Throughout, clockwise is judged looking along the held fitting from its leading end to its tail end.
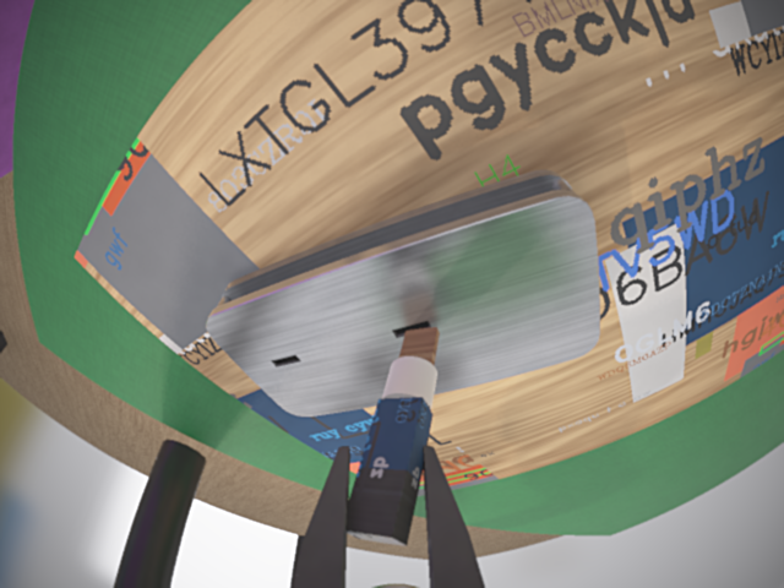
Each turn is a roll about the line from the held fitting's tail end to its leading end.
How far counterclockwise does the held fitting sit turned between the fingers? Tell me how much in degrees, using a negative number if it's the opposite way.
-24
